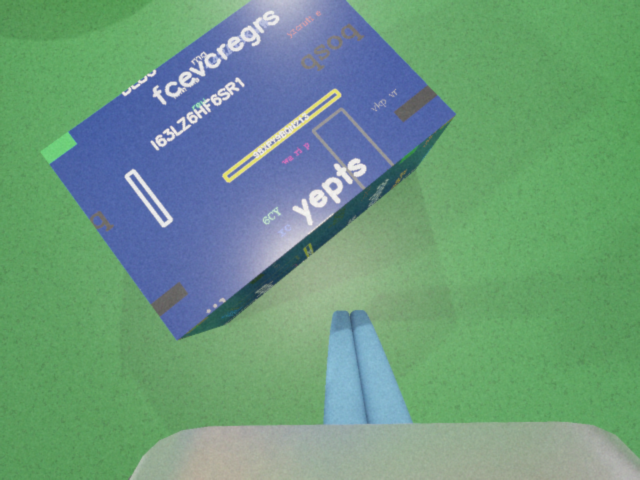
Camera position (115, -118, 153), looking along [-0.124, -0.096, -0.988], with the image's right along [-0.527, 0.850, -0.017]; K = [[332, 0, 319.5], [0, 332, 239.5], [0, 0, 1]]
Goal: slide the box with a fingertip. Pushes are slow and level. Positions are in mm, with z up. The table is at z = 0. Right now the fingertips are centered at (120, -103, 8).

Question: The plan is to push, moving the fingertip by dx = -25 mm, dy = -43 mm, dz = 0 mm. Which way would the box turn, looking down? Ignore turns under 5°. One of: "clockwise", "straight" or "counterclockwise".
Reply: straight

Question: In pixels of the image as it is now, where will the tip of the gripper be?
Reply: (294, 219)

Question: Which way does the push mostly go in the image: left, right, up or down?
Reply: up

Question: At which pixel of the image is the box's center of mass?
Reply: (262, 162)

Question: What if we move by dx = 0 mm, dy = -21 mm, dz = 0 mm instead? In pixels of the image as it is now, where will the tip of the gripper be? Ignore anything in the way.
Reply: (308, 293)

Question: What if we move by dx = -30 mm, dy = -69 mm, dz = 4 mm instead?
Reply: (252, 178)

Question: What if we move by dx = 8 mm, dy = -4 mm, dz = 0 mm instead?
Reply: (332, 331)

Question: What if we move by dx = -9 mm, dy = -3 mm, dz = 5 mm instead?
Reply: (355, 298)
